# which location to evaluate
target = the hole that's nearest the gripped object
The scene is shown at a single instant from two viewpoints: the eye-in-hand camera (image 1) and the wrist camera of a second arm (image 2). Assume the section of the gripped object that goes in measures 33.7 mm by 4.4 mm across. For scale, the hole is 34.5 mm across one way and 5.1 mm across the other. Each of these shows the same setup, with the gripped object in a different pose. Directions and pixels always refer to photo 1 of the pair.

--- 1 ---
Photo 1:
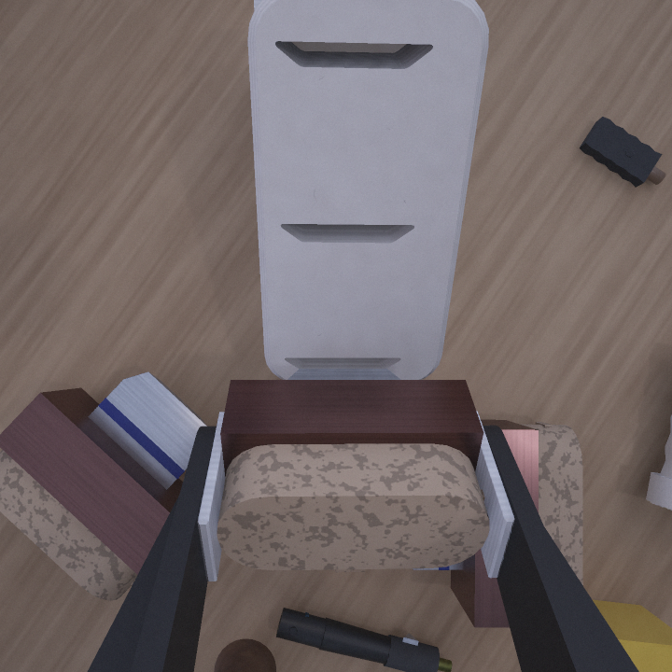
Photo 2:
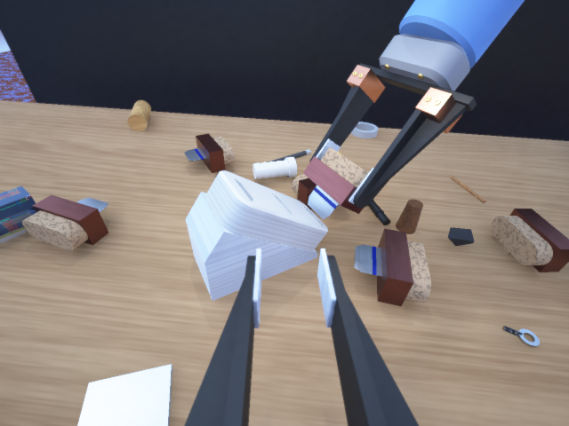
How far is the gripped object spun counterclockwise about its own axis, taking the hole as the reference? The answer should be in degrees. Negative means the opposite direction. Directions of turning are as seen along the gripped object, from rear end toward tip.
0
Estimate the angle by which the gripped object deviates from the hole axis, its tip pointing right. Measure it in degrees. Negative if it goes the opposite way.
0
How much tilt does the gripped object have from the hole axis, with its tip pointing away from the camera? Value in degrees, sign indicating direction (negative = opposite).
0
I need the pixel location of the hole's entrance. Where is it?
(342, 364)
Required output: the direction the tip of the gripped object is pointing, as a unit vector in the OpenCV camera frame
[-0.03, -0.55, 0.83]

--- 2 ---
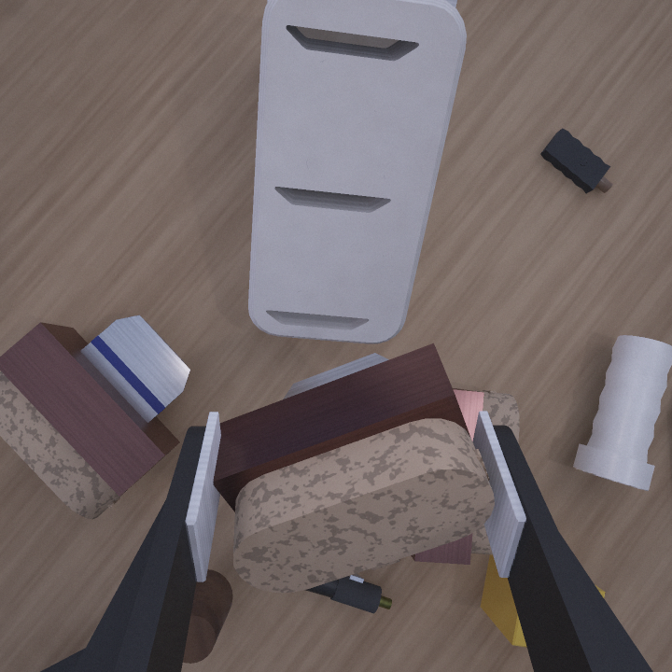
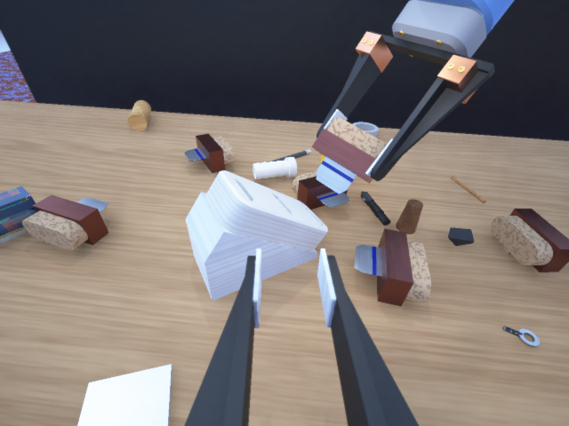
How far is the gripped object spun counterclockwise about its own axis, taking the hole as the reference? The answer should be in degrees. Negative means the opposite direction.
29
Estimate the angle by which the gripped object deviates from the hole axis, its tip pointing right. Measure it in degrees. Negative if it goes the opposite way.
-4
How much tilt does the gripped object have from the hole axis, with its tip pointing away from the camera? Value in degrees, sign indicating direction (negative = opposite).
-1
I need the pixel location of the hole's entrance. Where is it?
(317, 320)
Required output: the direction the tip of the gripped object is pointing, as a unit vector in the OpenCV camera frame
[-0.10, -0.56, 0.82]
